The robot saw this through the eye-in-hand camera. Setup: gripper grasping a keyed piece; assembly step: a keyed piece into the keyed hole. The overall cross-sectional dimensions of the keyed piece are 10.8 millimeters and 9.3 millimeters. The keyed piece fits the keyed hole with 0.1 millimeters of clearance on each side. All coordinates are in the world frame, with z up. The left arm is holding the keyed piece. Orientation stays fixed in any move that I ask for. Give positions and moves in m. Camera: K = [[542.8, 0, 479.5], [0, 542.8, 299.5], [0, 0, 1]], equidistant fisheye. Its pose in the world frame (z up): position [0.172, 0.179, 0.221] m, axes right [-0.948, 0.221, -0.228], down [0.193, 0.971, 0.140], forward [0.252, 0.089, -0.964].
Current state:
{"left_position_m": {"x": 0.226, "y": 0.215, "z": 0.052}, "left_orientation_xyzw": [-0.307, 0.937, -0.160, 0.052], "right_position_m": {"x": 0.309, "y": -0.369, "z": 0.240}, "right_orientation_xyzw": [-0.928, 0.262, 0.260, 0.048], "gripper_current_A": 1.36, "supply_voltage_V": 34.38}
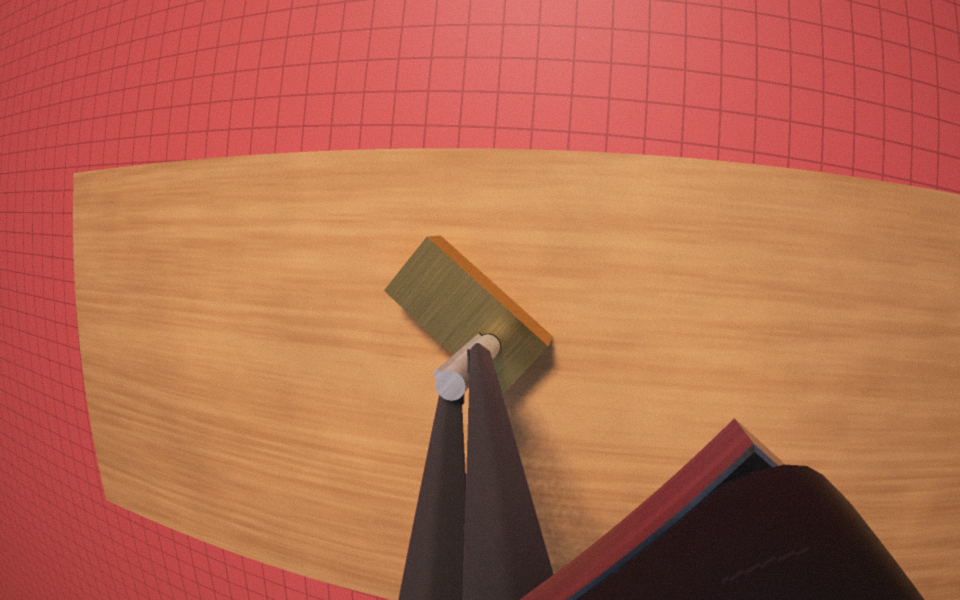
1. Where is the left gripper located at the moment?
{"x": 0.226, "y": 0.215, "z": 0.052}
